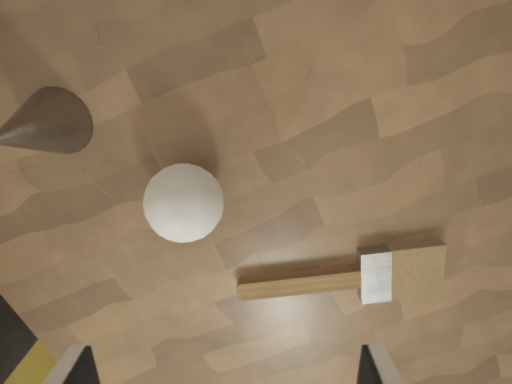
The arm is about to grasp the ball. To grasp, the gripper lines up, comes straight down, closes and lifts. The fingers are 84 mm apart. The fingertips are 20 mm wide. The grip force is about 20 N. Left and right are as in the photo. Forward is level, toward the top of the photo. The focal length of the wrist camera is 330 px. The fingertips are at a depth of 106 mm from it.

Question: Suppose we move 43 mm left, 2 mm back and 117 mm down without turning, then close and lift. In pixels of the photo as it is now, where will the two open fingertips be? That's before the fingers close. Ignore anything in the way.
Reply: [112, 217] and [240, 216]

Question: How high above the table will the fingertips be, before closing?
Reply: 56 mm

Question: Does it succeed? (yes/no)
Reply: no

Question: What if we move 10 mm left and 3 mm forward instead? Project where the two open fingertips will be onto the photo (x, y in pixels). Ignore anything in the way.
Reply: [65, 361] and [328, 360]

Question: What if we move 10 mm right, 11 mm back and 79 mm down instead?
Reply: [182, 262] and [333, 261]
